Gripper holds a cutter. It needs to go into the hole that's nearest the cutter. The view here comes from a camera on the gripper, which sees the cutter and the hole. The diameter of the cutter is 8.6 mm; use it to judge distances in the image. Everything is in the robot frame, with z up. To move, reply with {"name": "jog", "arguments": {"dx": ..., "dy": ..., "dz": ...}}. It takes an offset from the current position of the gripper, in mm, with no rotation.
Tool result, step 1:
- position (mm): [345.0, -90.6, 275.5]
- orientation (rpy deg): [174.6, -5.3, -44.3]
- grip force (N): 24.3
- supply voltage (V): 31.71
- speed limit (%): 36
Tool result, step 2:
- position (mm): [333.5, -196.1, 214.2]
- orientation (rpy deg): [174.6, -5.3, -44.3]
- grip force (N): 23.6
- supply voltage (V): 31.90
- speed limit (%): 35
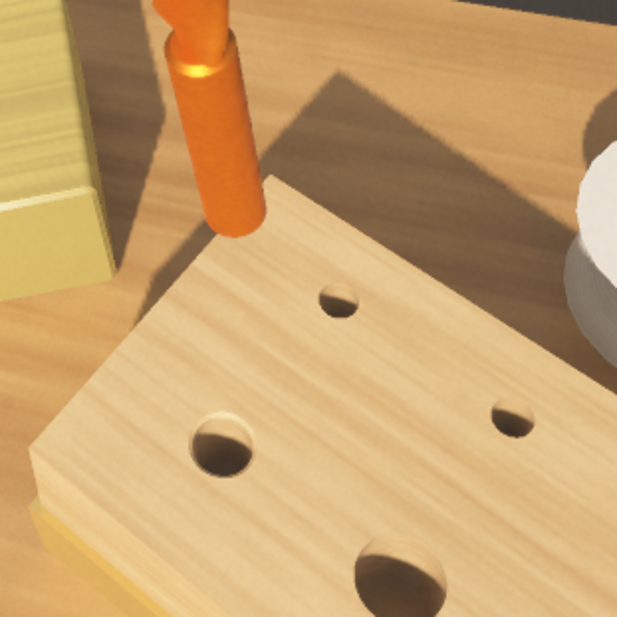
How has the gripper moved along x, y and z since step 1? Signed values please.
[-11.5, -105.5, -61.3]

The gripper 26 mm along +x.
{"name": "jog", "arguments": {"dx": 26.0, "dy": 0.0, "dz": 0.0}}
